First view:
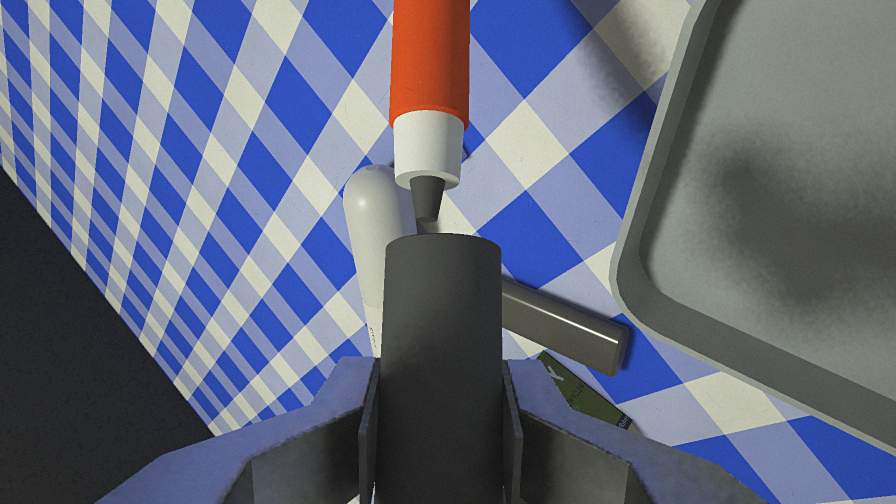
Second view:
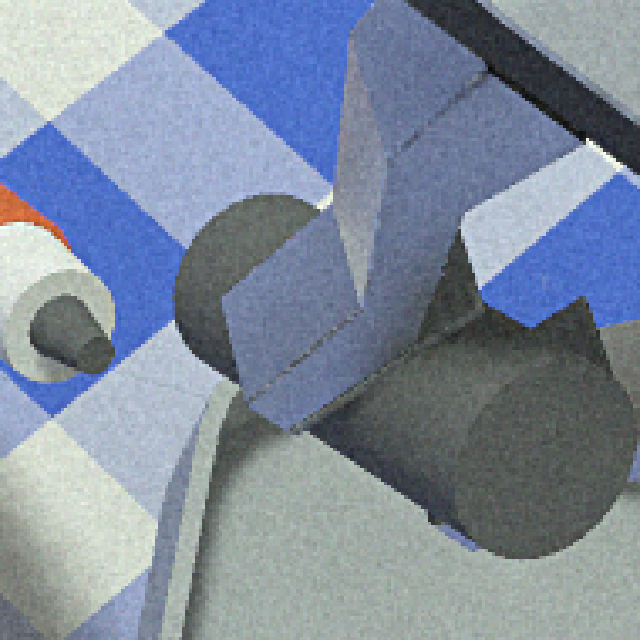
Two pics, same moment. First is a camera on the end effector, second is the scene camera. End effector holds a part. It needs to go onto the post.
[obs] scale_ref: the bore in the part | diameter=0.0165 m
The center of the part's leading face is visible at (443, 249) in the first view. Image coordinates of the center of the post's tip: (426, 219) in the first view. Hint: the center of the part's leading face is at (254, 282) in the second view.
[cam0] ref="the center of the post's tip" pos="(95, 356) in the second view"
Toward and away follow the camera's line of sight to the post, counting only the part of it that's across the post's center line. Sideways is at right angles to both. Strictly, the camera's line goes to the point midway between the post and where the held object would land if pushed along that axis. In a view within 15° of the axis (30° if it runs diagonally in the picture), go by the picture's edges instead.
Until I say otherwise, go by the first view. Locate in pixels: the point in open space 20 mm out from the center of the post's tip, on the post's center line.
(423, 317)
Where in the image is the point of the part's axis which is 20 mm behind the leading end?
(441, 366)
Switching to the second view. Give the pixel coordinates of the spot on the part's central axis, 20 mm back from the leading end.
(363, 348)
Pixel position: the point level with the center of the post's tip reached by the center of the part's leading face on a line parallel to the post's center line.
(207, 247)
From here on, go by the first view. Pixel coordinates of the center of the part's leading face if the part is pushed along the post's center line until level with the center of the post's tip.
(444, 195)
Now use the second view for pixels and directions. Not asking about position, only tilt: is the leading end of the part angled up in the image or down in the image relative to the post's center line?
Down
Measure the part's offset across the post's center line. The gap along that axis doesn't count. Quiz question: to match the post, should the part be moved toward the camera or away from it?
Toward it
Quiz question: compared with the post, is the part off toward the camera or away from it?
Away from it
